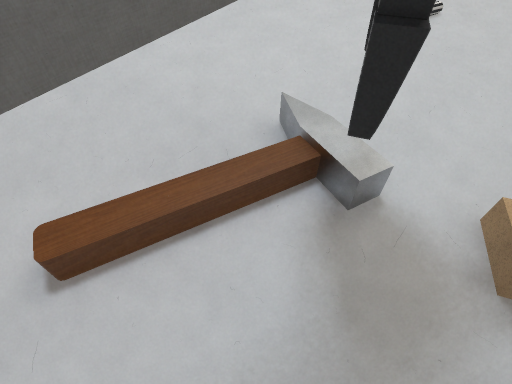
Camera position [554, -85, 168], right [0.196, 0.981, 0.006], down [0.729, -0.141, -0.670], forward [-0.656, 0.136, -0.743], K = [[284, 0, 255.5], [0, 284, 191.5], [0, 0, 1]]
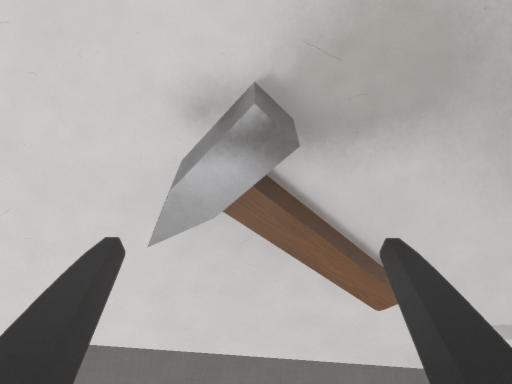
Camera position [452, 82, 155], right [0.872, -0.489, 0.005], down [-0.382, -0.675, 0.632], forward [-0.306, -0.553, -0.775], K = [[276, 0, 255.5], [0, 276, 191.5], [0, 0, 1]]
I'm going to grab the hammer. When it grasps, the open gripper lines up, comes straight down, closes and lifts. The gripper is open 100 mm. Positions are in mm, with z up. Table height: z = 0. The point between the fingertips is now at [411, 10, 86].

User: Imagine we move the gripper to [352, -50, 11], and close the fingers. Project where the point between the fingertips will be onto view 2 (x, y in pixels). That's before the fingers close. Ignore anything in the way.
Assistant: [225, 238]

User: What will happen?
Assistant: A finger hits the hammer on the way in.

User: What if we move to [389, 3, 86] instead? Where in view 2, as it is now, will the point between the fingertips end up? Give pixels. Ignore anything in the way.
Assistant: [216, 270]

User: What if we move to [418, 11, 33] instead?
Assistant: [264, 162]
